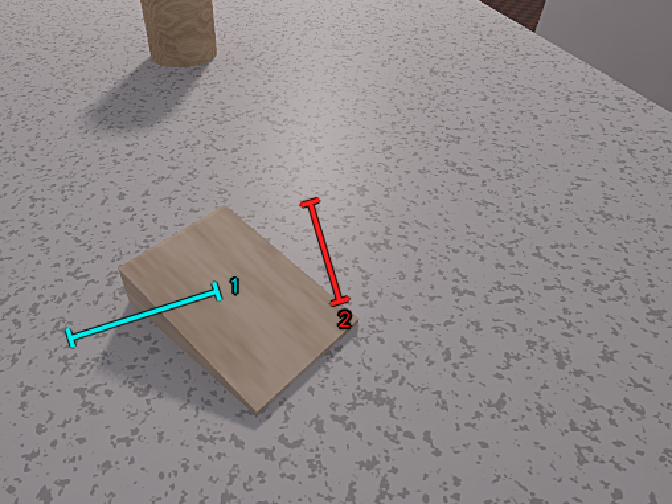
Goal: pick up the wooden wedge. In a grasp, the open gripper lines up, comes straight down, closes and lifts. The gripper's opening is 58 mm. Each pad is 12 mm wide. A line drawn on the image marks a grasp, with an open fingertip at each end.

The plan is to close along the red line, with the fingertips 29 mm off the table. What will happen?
The fingers miss it, and close on air.
